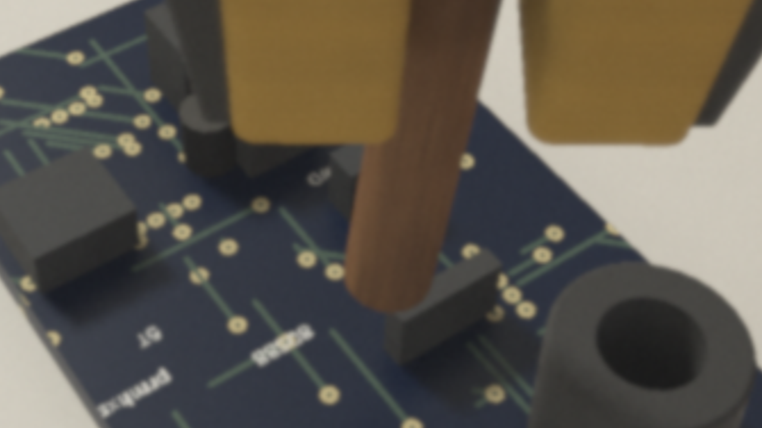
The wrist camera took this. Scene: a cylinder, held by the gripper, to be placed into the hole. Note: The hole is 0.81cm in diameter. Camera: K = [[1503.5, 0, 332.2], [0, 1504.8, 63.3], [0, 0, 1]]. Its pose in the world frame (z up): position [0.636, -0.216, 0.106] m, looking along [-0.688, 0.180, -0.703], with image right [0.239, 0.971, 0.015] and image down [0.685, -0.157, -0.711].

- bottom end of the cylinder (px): (388,274)
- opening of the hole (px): (651,342)
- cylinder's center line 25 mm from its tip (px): (436,43)
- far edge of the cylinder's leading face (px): (396,239)
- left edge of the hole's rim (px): (595,332)
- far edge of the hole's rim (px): (655,298)
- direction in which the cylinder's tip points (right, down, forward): [-0.09, 0.67, 0.73]
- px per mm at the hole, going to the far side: 11.4

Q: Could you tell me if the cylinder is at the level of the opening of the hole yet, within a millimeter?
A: yes
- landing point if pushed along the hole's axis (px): (387,278)
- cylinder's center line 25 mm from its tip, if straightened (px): (404,28)

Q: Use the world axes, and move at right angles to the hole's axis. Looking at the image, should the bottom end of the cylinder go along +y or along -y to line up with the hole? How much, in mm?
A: +y, 17 mm

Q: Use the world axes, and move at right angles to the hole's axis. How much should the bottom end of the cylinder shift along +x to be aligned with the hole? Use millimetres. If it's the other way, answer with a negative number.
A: 10

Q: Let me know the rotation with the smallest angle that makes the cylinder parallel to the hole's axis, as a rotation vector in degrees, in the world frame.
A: [4, -4, 0]

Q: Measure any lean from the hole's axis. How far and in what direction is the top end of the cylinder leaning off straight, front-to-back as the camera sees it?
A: 2° toward the camera

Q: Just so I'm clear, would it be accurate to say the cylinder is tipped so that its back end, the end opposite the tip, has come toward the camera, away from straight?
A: Yes

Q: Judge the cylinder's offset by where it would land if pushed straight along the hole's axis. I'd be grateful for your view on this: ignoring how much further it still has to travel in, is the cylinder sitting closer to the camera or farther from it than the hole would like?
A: farther

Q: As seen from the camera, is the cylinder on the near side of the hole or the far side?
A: far

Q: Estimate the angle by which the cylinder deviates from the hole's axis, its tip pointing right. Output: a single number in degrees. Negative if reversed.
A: -5

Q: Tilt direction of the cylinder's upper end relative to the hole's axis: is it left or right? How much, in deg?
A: right, 5 deg

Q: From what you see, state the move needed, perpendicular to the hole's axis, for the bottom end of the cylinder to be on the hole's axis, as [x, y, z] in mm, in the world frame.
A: [9.9, 16.9, 0.0]

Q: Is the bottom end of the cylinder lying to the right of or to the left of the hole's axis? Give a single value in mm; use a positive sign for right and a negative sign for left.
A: -20

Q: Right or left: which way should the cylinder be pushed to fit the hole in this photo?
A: It should be pushed to the right.

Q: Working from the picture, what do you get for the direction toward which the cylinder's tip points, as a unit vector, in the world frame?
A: [-0.07, -0.07, -1.00]
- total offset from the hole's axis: 20 mm
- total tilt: 5 deg
